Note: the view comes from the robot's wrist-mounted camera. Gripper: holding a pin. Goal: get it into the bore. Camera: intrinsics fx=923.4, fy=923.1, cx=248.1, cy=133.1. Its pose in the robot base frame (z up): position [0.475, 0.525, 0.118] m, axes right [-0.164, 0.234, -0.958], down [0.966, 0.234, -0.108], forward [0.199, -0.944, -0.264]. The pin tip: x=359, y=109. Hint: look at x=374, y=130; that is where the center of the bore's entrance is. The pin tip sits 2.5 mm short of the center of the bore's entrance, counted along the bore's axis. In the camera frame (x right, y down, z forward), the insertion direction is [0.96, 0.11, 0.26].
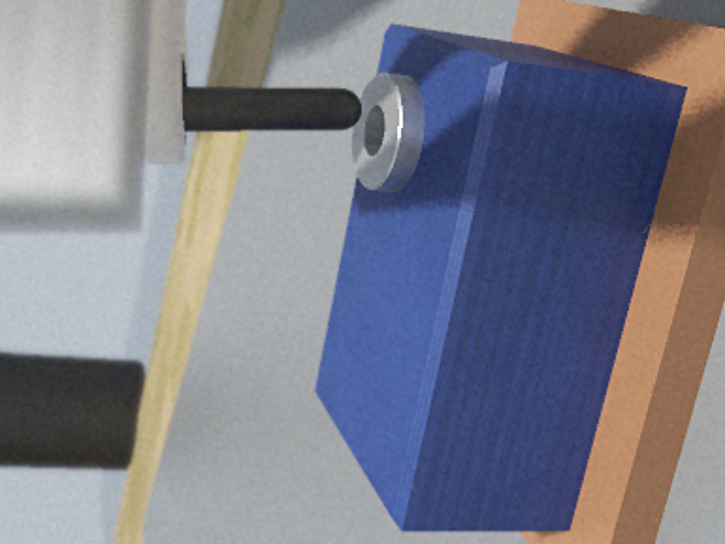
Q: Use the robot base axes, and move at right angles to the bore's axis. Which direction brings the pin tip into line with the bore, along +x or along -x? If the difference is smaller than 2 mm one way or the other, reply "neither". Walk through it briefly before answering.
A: Move toward the bottom of the picture ≈ 3.7 mm, along [0.98, 0.18, 0.00]
Move to the far side ≈ -2.4 mm, along [0.18, -0.98, 0.00]
x: 3.7 × 0.98 + -2.4 × 0.18 = 3.2 mm
Final answer: +x
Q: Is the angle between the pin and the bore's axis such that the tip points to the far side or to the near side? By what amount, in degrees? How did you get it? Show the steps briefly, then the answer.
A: If it were straight, the pin would be seen about 68° from end-on
It's seen about 66° from end-on
Its rear end leans 68 - 66 = 2° to the near side, so its tip points to the far side
Final answer: 2 degrees to the far side
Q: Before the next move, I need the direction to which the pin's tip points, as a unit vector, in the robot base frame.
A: [-0.10, -0.06, -0.99]
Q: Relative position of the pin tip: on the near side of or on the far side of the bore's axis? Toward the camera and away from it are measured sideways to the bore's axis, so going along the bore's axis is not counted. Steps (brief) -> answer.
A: Tip at x=359, y=109, bore at x=374, y=130
Gap along the axis ≈ 2.5 mm
Pushed straight in, it lands at x=371, y=110
Its miss has a component of 4.9 px to the far side
Scale that way ≈ 2.06 px/mm
Offset = 4.9 / 2.06 = 2.4 mm
Final answer: Far side
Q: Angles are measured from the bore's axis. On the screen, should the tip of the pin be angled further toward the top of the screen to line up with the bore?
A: No
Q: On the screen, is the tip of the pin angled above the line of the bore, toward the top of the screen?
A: Yes
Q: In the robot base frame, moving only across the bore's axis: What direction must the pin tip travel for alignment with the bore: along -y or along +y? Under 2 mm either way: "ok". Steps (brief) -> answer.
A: Move toward the bottom of the picture ≈ 3.7 mm, along [0.98, 0.18, 0.00]
Move to the far side ≈ -2.4 mm, along [0.18, -0.98, 0.00]
y: 3.7 × 0.18 + -2.4 × -0.98 = 3.0 mm
Final answer: +y
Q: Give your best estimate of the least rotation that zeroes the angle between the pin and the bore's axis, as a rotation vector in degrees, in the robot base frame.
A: [4, -6, 0]
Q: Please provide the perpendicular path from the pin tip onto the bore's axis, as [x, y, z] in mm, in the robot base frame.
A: [3.3, 3.0, 0.0]
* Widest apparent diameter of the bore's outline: 51 px
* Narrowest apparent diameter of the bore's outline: 20 px
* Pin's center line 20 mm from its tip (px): x=260, y=109
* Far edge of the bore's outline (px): x=364, y=129
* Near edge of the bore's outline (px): x=384, y=132
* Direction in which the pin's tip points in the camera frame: [0.95, -0.01, 0.30]
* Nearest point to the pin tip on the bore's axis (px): x=362, y=129
